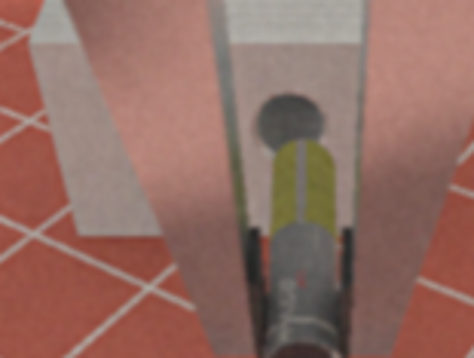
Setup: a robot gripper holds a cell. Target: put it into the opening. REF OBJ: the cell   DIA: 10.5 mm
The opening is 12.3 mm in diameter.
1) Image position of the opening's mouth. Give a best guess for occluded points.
[290, 129]
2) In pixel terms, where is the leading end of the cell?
[303, 166]
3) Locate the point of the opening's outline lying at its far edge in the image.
[289, 160]
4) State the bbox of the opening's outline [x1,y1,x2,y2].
[256, 96, 324, 159]
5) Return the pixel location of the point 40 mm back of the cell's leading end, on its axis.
[302, 346]
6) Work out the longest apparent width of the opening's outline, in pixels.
68 px
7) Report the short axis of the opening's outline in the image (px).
63 px
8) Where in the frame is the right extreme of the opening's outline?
[324, 130]
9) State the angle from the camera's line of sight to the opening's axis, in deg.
30.7°
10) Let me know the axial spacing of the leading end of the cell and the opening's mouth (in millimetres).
18 mm
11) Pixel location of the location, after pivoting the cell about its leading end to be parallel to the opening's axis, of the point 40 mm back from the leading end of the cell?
[300, 334]
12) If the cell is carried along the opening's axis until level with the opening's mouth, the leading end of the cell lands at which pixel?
[305, 107]
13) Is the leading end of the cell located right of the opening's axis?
Yes
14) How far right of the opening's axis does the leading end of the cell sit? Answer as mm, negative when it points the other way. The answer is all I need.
3
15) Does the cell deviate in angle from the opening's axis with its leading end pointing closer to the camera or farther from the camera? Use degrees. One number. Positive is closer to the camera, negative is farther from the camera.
3.3
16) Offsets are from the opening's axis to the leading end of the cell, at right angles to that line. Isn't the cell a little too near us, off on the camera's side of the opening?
Yes
